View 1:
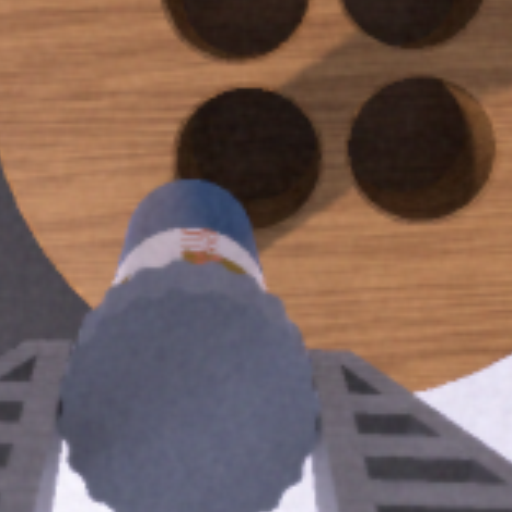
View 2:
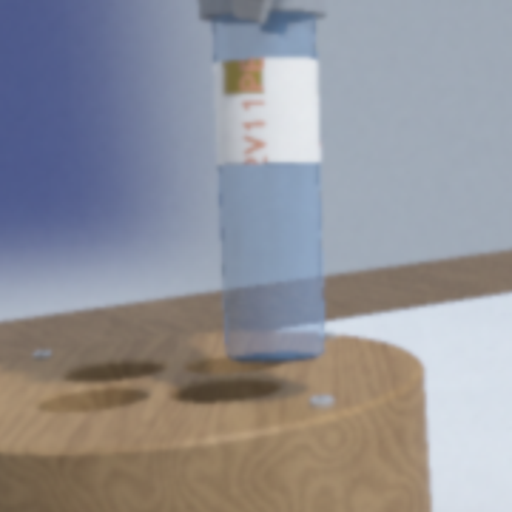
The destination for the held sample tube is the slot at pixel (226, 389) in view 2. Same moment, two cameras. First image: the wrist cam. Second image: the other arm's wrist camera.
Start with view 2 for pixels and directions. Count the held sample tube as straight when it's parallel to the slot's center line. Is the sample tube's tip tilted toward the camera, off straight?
Yes.

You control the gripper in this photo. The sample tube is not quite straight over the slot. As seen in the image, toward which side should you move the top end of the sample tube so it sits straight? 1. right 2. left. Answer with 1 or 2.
2

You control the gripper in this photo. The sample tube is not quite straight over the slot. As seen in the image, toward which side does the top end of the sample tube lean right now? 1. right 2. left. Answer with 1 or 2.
1

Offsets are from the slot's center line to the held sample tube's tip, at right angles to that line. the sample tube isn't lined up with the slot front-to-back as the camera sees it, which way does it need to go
back, away from the camera

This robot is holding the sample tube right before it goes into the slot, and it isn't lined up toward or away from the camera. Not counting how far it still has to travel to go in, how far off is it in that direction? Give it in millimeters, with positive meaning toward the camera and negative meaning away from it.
+11 mm

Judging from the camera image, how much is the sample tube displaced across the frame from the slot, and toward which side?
11 mm toward the right

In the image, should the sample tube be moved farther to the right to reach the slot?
No

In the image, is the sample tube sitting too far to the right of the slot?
Yes
